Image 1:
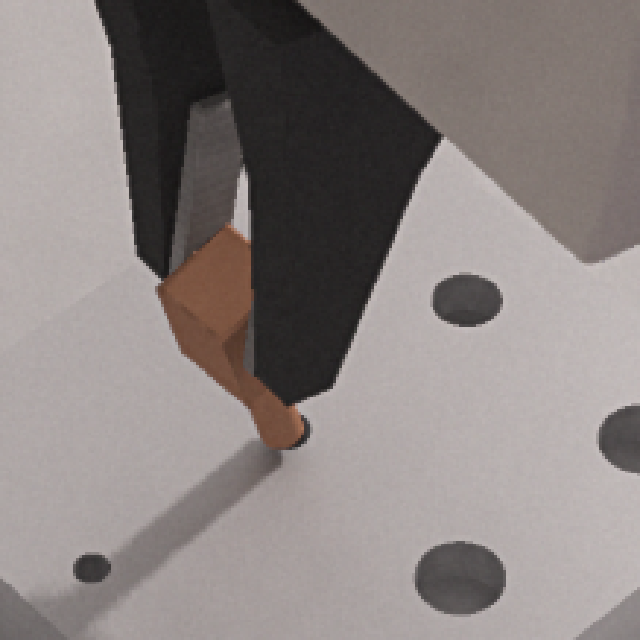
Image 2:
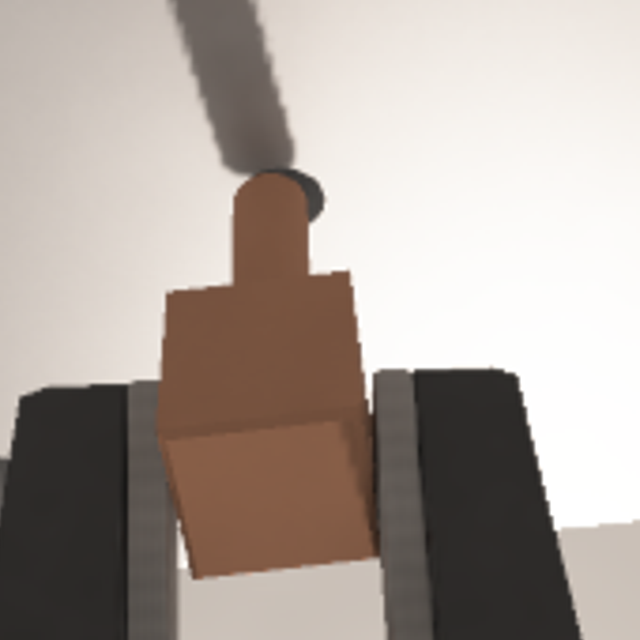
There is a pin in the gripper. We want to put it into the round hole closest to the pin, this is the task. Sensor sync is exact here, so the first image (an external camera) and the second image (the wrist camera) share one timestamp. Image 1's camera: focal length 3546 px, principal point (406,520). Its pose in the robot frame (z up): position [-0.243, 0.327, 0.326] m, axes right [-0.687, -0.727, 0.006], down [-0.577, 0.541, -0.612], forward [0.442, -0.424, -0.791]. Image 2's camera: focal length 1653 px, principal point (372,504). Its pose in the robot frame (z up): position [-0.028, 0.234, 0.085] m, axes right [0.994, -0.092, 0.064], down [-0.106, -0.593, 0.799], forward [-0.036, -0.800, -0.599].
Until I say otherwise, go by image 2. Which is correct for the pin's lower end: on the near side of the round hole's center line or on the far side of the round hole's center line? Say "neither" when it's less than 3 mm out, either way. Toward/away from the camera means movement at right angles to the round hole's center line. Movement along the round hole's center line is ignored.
neither
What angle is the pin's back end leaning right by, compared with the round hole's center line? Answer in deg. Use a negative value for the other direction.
-1
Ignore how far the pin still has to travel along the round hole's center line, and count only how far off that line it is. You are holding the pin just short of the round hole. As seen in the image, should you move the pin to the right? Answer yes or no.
Yes
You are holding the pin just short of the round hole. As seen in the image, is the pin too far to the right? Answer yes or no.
No
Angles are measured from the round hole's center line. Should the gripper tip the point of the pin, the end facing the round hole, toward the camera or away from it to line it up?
Toward the camera
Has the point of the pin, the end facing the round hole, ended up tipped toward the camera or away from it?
Away from it
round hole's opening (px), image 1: (284,430)
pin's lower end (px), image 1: (281,429)
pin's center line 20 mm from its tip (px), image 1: (247,342)
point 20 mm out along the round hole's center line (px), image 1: (281,321)
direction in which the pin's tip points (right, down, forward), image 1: [0.16, 0.48, 0.86]
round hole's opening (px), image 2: (281,200)
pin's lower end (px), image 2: (270,206)
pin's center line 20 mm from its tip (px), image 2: (271,366)
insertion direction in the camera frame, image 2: [-0.06, -0.80, 0.60]
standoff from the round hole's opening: 1.7 mm
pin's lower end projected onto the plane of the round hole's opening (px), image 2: (269,190)
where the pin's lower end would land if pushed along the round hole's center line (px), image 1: (281,438)
